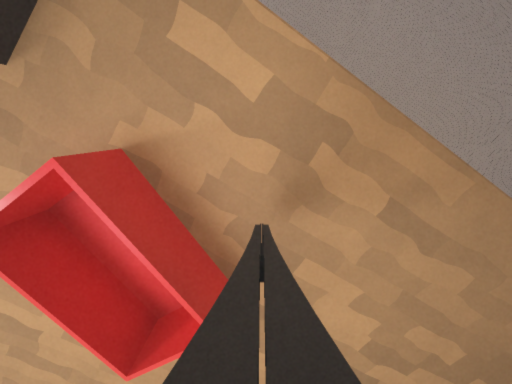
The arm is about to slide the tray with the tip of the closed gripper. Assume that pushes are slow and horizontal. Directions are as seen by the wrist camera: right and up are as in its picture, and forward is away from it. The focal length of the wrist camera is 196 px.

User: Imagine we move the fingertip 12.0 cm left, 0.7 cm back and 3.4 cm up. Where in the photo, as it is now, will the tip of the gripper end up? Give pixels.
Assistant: (69, 182)

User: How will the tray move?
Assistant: It slides, and turns counterclockwise by about 20° (seen from above).

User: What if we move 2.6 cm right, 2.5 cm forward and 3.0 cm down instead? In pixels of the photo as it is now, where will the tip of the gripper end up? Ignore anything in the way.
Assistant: (293, 265)

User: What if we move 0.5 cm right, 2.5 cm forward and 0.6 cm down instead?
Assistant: (267, 234)

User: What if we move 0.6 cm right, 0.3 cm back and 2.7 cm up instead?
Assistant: (272, 194)
